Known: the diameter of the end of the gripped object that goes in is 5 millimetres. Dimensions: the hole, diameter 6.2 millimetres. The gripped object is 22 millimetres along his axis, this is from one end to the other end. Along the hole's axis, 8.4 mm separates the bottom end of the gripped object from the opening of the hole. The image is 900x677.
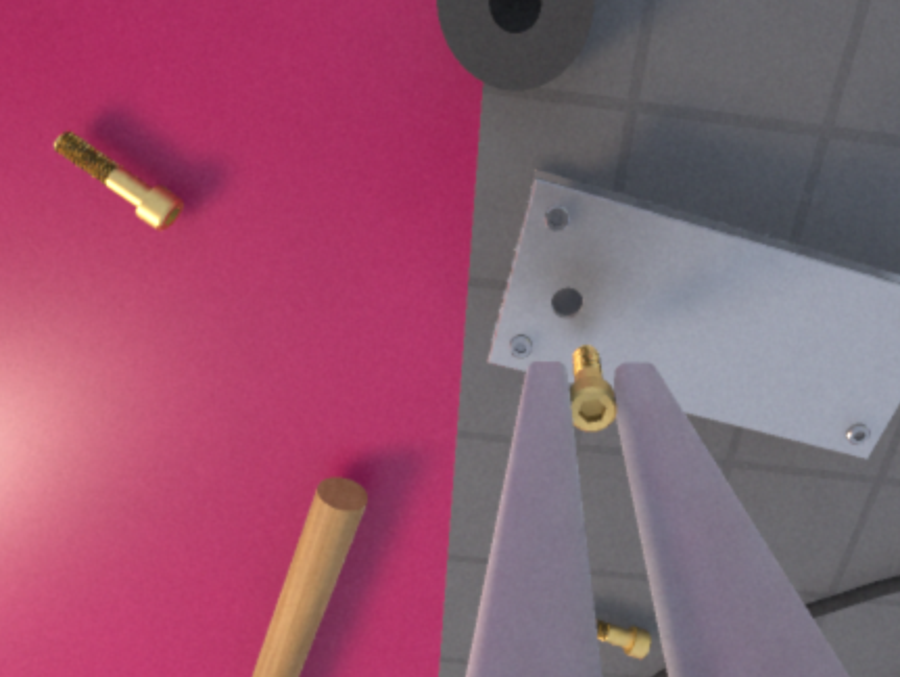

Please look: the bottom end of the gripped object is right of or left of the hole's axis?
right
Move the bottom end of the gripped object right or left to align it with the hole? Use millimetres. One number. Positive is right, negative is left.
-2.2
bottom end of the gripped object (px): (585, 356)
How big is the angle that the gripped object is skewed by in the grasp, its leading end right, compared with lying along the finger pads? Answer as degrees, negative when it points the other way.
1
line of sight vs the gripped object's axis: 22 degrees
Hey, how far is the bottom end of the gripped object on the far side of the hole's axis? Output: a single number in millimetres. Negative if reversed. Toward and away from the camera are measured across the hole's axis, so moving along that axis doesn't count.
7.9
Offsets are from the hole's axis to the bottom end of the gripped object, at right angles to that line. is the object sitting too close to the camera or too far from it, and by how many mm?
too far from the camera, 7.9 mm
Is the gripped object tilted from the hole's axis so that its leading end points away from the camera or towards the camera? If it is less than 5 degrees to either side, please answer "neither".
neither
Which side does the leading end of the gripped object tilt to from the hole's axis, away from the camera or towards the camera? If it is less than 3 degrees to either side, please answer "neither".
neither
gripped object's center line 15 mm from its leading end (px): (590, 391)
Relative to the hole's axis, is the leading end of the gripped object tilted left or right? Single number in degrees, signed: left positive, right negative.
-1
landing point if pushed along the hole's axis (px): (583, 340)
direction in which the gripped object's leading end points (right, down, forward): [0.03, -0.44, 0.90]
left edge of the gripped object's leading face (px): (572, 358)
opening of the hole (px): (567, 303)
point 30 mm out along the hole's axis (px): (573, 365)
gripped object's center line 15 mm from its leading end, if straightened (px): (591, 391)
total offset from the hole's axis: 8.2 mm
